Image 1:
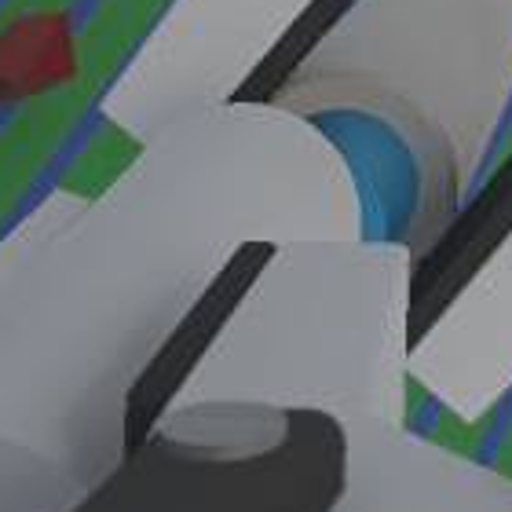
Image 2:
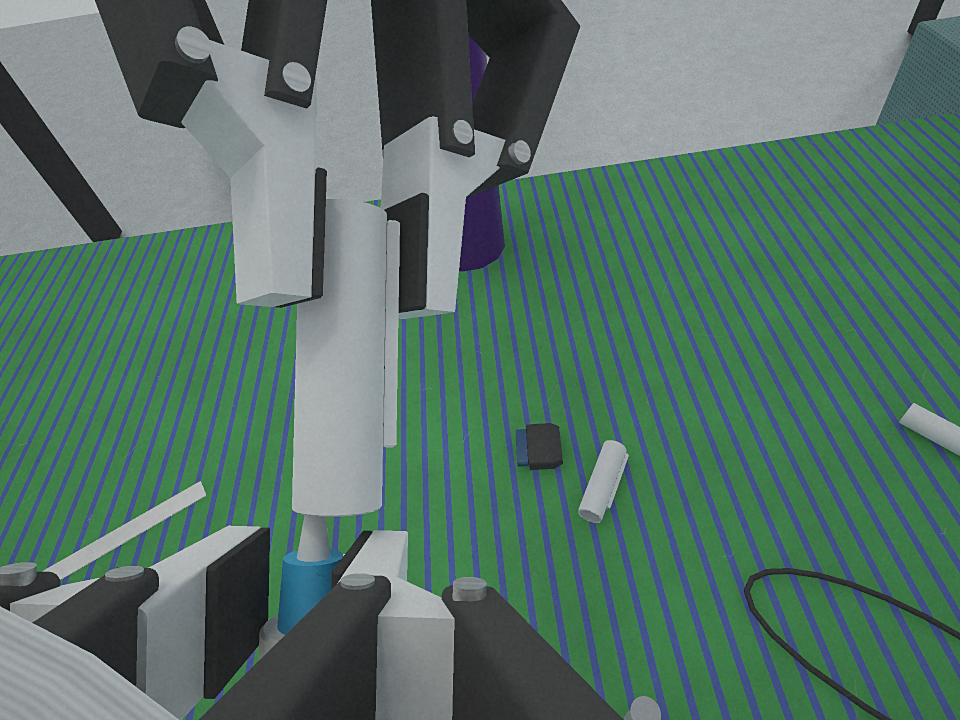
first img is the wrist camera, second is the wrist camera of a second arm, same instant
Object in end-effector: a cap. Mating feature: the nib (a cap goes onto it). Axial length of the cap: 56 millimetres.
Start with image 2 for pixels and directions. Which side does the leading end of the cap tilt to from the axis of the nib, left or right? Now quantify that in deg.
right, 1°

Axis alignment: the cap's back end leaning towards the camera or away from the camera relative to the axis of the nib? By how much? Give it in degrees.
away, 1°

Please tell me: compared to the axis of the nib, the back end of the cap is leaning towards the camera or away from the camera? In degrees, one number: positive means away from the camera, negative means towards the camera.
1
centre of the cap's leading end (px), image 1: [243, 219]
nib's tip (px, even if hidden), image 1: [288, 264]
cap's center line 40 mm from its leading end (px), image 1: [65, 459]
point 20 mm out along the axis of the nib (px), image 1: [221, 363]
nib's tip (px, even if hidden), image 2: [315, 512]
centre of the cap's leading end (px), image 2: [337, 507]
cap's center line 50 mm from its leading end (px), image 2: [343, 245]
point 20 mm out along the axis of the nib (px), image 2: [318, 406]
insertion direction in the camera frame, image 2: [-0.02, 1.00, -0.03]
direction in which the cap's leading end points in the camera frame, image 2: [-0.01, 1.00, -0.05]
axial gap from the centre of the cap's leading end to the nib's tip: 1.1 mm
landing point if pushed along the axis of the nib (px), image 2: [337, 514]
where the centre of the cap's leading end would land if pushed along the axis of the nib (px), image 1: [247, 214]

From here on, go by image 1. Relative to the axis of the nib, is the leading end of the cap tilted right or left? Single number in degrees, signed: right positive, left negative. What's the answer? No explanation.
0
